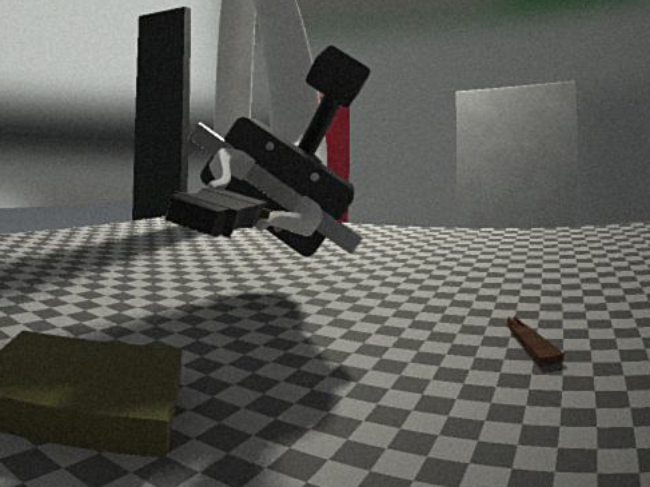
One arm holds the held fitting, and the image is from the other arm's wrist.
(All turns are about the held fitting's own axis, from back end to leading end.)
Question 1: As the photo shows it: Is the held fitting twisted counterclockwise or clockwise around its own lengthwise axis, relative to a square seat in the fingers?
counterclockwise

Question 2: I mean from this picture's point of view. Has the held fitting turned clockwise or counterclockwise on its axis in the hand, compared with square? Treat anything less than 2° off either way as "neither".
counterclockwise
